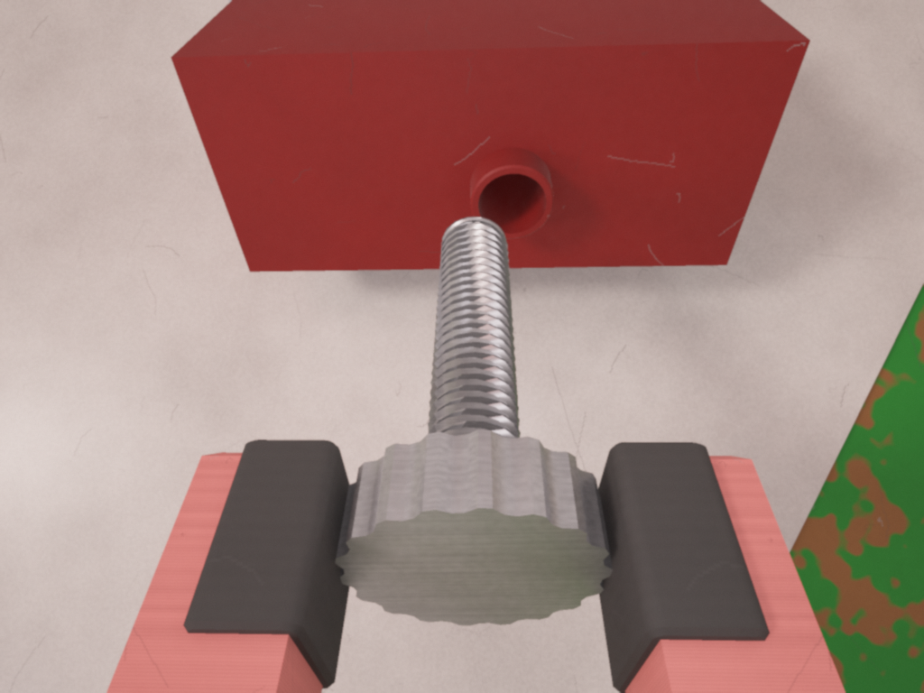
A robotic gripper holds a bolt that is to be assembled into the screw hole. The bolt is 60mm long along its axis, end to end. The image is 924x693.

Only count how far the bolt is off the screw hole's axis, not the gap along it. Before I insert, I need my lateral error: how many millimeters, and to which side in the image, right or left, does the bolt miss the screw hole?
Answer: 7.3 mm, left
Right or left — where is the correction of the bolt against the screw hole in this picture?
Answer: Right
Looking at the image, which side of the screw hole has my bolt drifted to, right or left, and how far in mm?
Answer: Left, 7.3 mm
